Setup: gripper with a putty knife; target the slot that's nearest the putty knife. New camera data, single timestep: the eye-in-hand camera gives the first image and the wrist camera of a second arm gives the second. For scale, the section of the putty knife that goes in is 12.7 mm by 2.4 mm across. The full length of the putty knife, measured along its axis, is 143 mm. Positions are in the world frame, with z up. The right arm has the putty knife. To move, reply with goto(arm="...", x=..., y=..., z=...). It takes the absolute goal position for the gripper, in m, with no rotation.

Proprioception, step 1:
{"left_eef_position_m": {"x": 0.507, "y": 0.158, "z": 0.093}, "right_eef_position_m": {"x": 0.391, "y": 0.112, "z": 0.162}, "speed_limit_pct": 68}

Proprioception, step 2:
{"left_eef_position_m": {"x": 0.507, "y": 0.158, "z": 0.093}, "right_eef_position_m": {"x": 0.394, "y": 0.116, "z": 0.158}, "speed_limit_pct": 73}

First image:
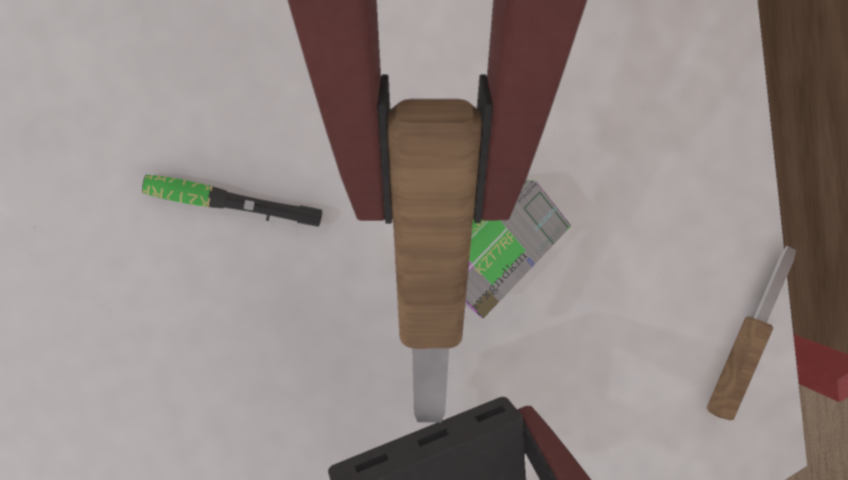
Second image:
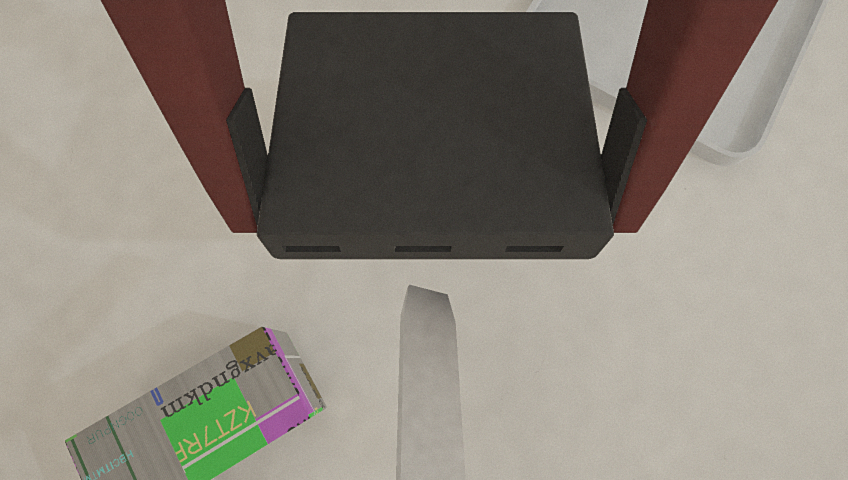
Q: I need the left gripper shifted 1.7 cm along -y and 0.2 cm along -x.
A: goto(arm="left", x=0.505, y=0.141, z=0.093)
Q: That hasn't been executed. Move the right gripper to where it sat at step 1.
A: goto(arm="right", x=0.391, y=0.112, z=0.162)
